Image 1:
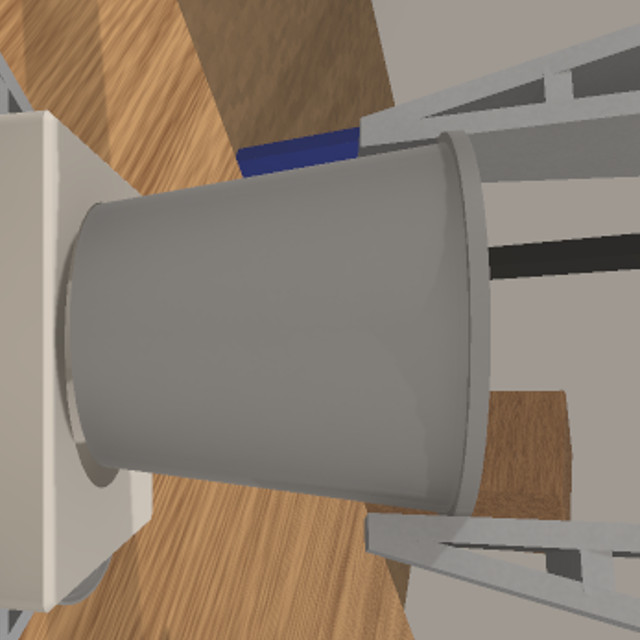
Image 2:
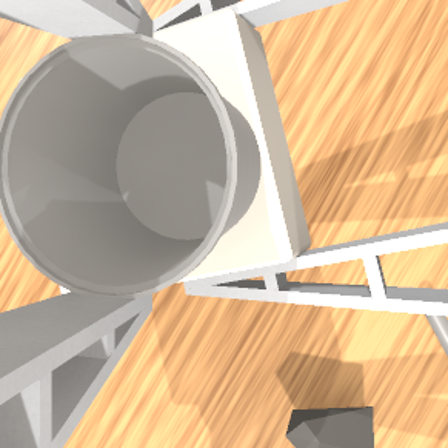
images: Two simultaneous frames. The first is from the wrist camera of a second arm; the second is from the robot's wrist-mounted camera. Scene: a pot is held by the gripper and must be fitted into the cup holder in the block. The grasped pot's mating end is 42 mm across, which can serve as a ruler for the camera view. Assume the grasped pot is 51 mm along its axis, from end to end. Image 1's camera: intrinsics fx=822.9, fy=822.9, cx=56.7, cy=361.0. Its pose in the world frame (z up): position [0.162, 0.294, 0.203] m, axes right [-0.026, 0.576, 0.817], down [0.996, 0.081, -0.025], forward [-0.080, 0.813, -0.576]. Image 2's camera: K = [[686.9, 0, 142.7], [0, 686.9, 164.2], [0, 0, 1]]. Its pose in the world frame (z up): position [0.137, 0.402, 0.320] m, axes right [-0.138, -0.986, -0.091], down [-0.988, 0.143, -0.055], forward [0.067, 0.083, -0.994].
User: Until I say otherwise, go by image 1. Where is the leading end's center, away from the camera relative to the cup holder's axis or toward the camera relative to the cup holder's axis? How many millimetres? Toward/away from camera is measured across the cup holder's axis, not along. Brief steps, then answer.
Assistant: Image 1: leading end at (108, 335), cup holder at (107, 345)
Image 2: leading end at (184, 166), cup holder at (158, 168)
Let g be the gap along the axis, d the offset away from image 1's camera, and s the offset downward in image 1
s ≈ -1.6 mm
In image 1 it looks 0.3 mm out along the axis: 0.97 g + 0.25 d = 0.3
In image 2 it looks -7.1 mm out along the axis: 0.36 g + 0.9 d + 0.25 s = -7.1
Solving: g = 2.5 mm, d = -8.4 mm
Answer: 8.4 mm toward
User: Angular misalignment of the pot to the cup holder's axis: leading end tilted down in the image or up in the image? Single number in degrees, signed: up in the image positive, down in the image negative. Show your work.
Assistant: Leading end at (108, 335)
50 mm back along its center line: (449, 328)
If it were straight, that would be at (449, 332)
The difference has a component of 3.2 px up in the image
At about 7.03 px/mm, that's 3.2 / 7.03 = 0.5 mm
Its rear end leans asin(0.5 / 50) = 1° that way, so its leading end points down in the image
Answer: -1
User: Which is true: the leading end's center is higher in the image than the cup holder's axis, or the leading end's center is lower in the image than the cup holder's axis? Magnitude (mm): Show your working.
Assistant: Leading end at (108, 335), cup holder at (107, 345)
Gap along the axis ≈ 2.5 mm
Pushed straight in, it lands at (93, 335)
Its miss has a component of 9.8 px up in the image
Scale that way ≈ 5.99 px/mm
Offset = 9.8 / 5.99 = 1.6 mm
Answer: 1.6 mm higher
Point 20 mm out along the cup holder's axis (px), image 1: (224, 344)
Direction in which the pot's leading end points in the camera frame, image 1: [-0.95, 0.01, 0.31]
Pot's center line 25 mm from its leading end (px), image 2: (151, 165)
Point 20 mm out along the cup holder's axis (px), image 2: (130, 167)
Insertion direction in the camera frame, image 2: [0.38, 0.01, 0.93]
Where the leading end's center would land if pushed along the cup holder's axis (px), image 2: (187, 166)
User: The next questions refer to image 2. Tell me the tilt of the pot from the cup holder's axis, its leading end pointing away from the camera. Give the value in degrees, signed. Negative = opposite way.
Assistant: 0
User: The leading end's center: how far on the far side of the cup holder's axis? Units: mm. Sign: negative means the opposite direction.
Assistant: -8.6
